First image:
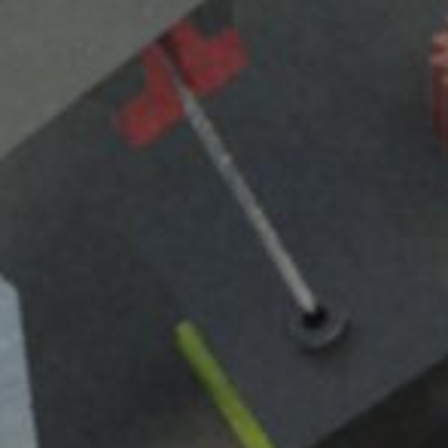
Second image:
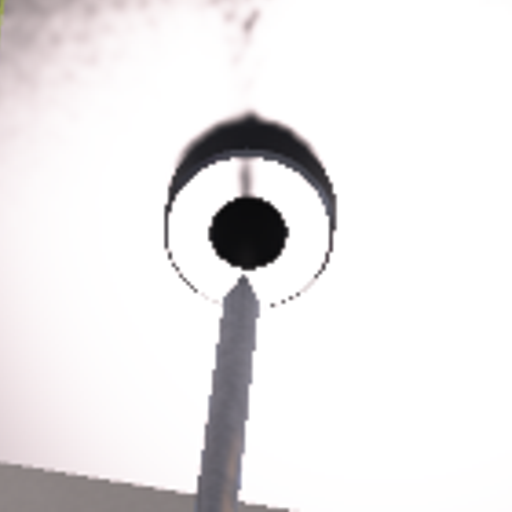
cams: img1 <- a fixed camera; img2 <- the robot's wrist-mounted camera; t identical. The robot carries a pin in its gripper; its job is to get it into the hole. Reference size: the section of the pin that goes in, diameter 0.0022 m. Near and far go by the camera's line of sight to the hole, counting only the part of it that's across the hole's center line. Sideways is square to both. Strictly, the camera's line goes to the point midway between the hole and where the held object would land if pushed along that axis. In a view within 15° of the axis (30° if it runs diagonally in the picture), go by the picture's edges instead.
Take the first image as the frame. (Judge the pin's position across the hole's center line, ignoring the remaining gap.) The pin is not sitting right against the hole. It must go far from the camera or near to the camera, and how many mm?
Far from the camera, by 1.3 mm.
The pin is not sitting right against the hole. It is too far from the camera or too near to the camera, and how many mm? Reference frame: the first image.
Too near to the camera, by 1.3 mm.
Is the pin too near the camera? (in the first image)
Yes
